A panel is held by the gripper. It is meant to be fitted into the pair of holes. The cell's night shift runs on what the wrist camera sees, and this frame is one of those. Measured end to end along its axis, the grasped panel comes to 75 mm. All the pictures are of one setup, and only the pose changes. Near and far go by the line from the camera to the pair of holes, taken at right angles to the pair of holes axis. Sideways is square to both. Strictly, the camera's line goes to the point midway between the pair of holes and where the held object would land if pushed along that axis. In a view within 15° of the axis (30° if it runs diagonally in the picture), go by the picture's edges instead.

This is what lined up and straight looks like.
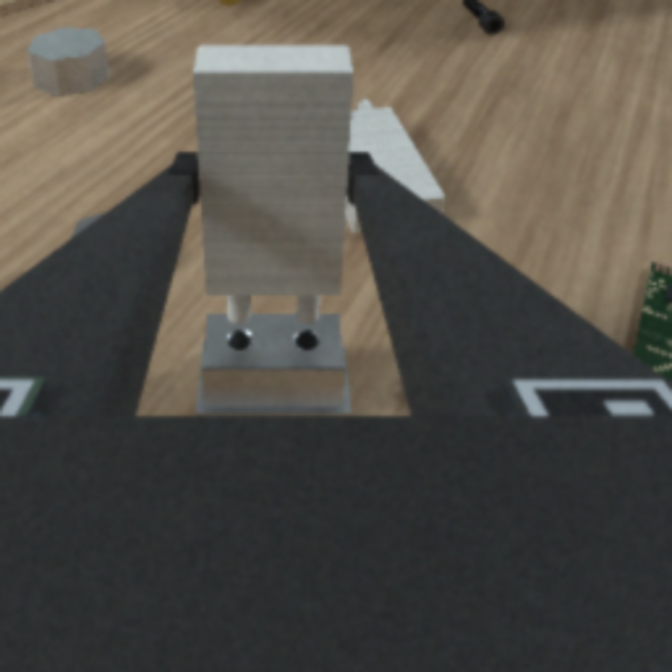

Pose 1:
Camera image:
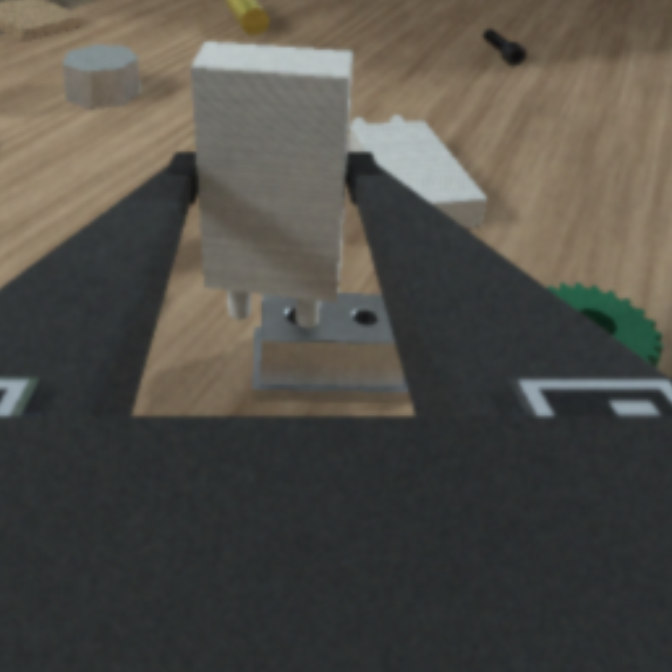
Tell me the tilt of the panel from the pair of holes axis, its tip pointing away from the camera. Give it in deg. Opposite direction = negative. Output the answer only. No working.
5.8
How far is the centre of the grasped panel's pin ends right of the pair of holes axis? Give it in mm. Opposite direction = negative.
-15.1
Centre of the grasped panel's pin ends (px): (273, 316)
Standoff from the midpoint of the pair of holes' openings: 0.8 mm

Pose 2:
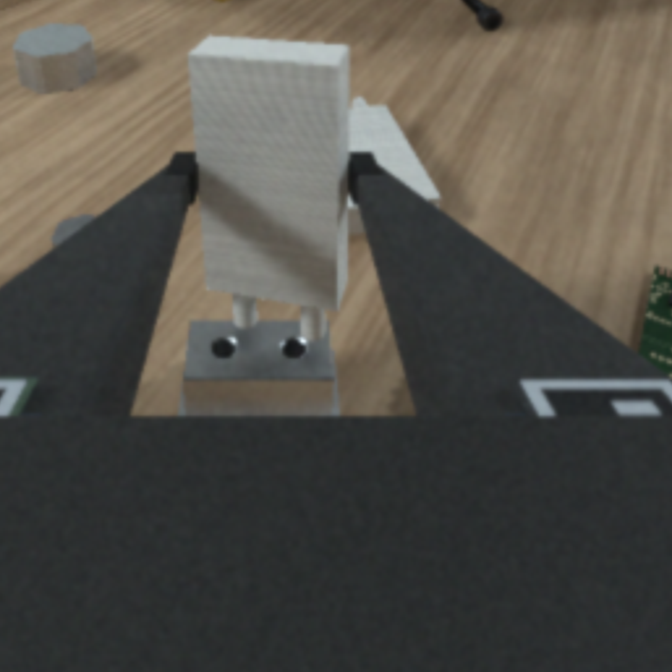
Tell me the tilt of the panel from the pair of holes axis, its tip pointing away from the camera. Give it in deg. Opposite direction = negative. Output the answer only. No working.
-6.3
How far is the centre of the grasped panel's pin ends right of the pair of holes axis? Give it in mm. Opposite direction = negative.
5.0
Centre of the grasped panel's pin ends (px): (278, 328)
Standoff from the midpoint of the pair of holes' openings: 3.7 mm

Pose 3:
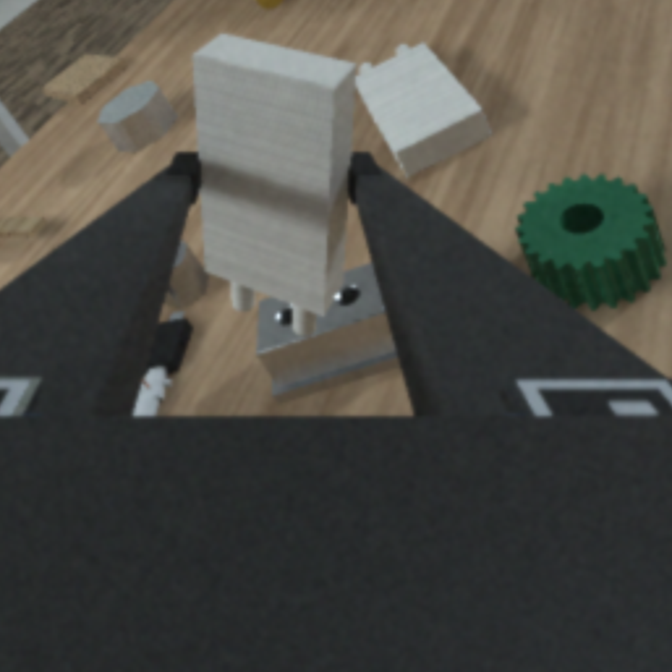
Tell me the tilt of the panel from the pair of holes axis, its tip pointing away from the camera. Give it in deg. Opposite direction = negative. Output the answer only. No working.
11.0
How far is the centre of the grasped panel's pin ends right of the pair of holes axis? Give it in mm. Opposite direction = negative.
-11.3
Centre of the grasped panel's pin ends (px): (273, 316)
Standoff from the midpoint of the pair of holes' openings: 7.2 mm

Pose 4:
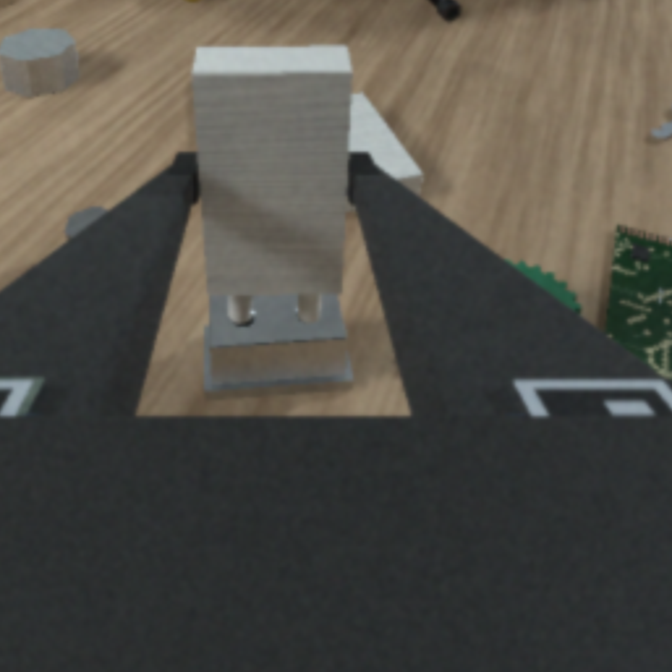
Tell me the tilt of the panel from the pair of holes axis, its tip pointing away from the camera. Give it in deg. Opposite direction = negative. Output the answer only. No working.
0.3
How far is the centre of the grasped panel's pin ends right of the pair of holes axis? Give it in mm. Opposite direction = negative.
-0.3
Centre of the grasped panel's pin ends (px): (275, 316)
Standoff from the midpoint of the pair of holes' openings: 8.3 mm

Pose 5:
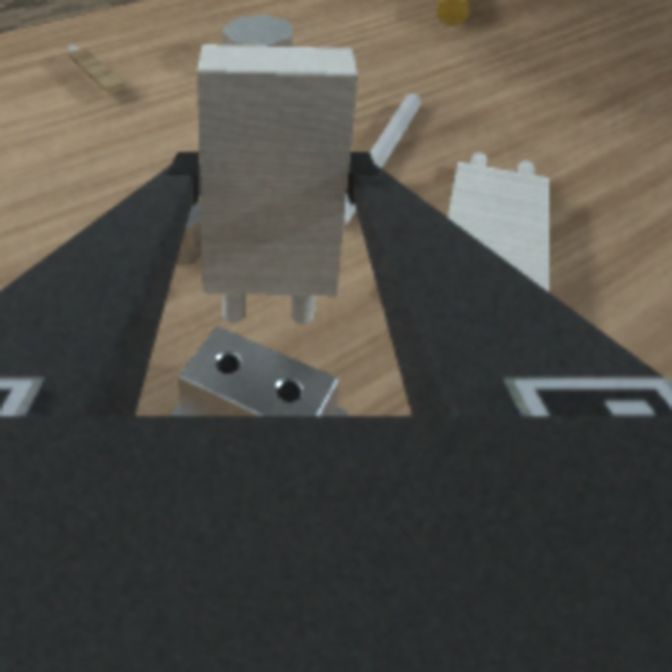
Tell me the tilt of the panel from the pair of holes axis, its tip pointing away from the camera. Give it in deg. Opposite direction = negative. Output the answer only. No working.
-0.2
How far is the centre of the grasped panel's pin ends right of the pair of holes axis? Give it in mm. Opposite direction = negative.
2.8
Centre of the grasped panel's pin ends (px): (268, 316)
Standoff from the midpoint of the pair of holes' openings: 10.4 mm

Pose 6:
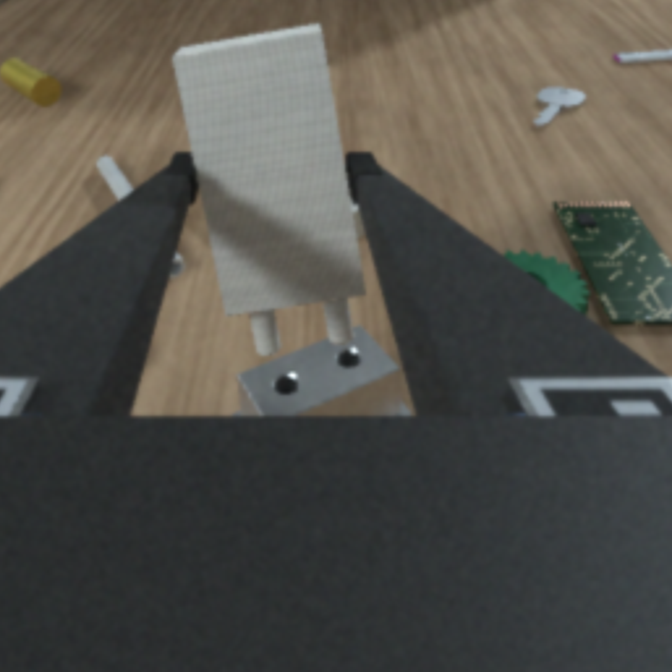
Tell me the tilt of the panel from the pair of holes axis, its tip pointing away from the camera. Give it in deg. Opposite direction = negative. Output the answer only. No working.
-10.9
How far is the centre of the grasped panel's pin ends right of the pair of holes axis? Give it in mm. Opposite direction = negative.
-2.6
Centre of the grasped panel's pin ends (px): (305, 345)
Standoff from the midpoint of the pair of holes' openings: 11.3 mm

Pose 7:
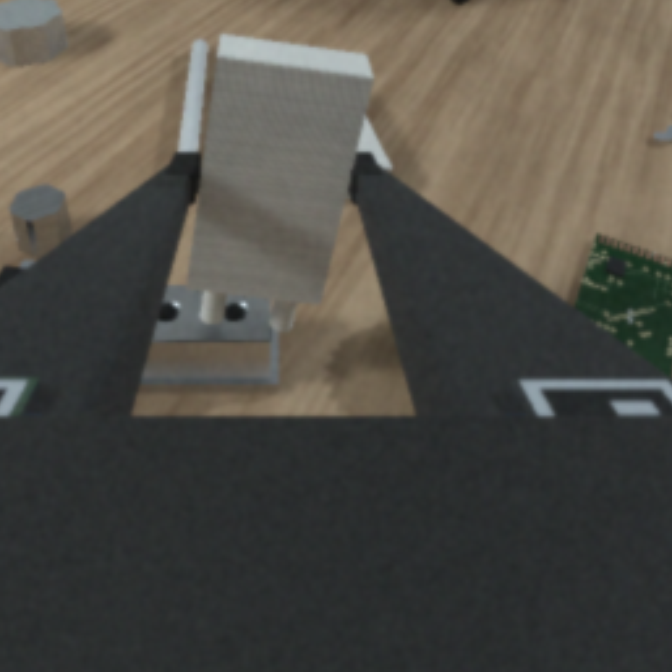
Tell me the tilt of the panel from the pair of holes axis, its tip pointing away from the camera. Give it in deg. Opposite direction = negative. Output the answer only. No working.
-4.9
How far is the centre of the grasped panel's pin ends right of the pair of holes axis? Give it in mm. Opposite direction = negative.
11.5
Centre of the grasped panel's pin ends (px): (246, 321)
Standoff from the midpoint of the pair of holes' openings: 2.0 mm
